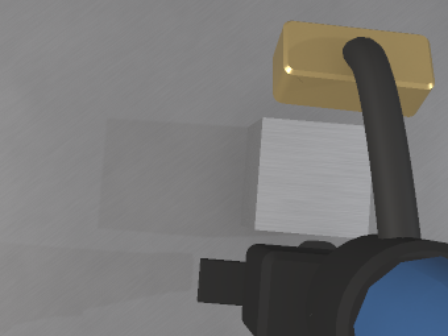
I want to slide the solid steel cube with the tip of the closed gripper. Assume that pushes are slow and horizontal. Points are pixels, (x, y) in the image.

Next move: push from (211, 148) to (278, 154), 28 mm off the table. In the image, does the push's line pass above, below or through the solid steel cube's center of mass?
Above it

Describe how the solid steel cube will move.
It slides, and turns clockwise by about 10° (seen from above).
